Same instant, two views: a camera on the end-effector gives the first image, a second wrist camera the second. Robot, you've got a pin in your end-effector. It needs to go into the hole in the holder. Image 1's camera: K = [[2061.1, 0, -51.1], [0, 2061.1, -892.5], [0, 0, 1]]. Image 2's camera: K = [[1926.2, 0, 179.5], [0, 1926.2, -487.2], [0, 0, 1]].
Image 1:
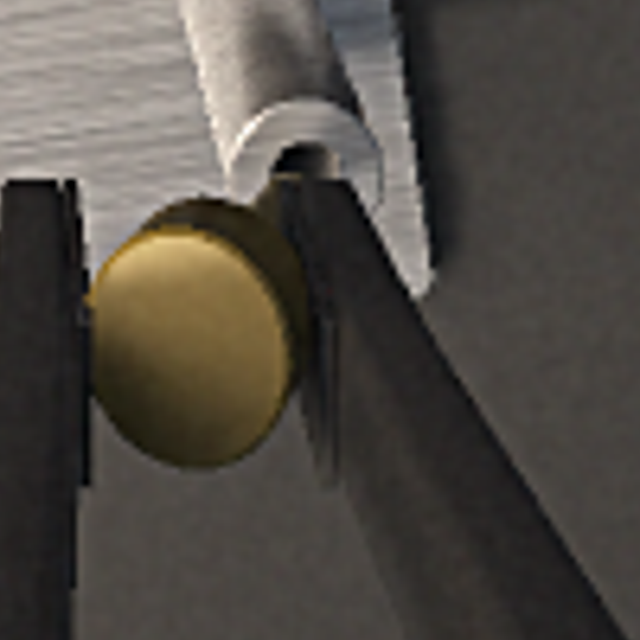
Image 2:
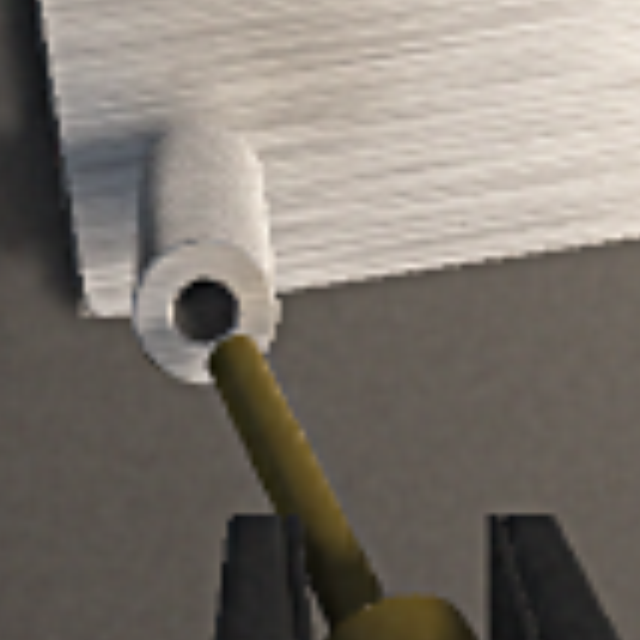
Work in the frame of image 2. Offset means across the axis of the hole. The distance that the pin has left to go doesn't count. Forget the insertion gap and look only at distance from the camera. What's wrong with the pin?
Too far from the camera.
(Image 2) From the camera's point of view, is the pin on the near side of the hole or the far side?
The far side.
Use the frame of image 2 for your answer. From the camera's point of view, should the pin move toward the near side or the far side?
Toward the near side.
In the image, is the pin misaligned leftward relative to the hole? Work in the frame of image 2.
No
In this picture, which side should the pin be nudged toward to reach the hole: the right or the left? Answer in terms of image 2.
It should be nudged toward the left.
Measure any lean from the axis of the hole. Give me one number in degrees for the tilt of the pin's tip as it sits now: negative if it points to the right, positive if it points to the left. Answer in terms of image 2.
+17°
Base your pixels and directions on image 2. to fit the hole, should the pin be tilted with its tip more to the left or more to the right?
right
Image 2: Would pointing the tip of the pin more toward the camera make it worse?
Yes
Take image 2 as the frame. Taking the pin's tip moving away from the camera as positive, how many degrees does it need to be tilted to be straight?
18°
